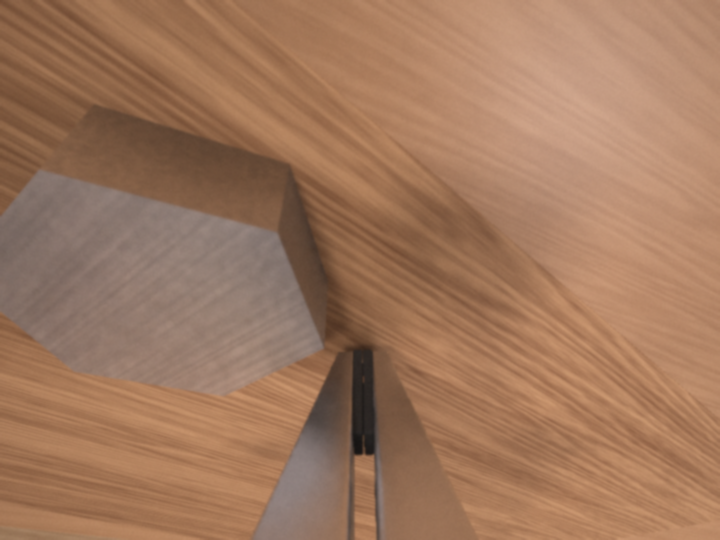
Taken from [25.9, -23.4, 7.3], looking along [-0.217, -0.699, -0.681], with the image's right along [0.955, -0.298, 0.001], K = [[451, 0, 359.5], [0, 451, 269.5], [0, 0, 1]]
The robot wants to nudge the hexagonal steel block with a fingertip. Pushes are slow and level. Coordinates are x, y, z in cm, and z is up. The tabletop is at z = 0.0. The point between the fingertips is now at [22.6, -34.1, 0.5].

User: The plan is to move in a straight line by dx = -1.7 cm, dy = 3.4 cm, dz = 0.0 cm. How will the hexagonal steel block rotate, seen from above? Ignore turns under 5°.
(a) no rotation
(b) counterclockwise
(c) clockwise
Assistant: a

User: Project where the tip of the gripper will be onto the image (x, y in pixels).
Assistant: [251, 301]

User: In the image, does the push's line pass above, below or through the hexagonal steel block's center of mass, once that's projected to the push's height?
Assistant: Through it
